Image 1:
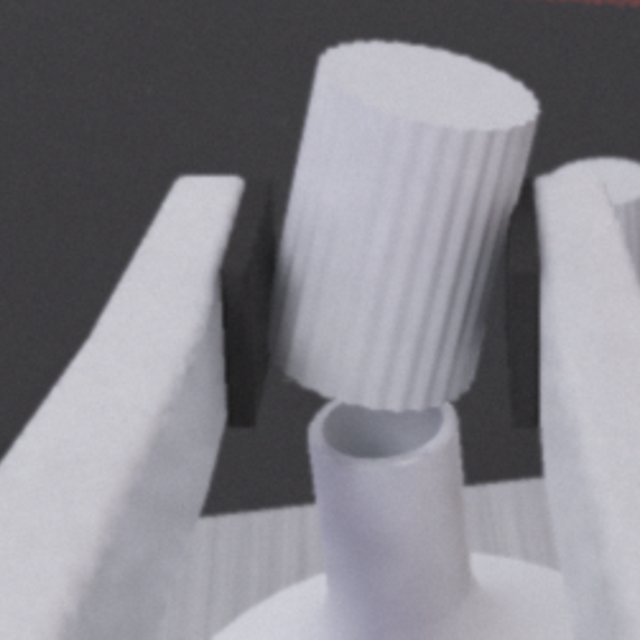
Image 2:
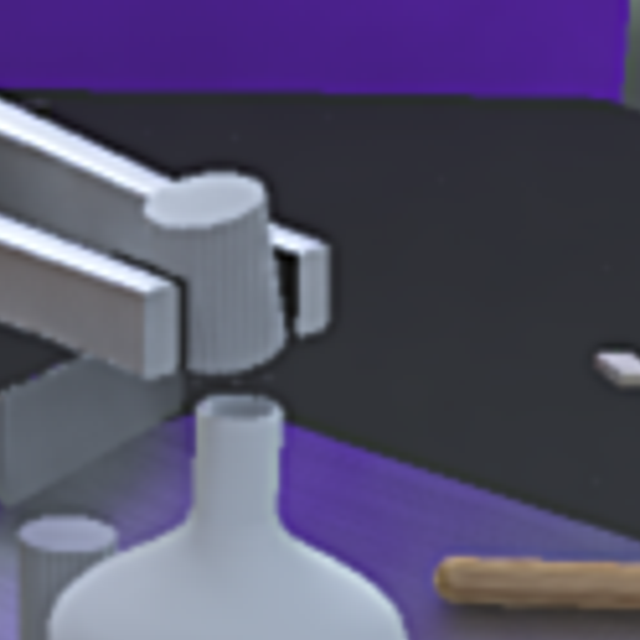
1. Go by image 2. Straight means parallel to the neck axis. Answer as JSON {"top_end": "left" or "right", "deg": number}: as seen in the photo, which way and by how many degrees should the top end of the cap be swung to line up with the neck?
{"top_end": "right", "deg": 11}

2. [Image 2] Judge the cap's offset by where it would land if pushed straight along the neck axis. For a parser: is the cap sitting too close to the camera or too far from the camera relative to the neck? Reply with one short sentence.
It is too far from the camera.

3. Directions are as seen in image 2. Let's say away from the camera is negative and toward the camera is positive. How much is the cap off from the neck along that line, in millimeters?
-3.1 mm

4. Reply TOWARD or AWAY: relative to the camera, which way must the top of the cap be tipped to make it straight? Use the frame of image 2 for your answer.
AWAY

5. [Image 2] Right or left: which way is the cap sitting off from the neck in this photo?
left

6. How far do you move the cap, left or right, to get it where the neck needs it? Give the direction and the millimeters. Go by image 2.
2.5 mm right

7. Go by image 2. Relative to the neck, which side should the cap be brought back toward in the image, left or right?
Right
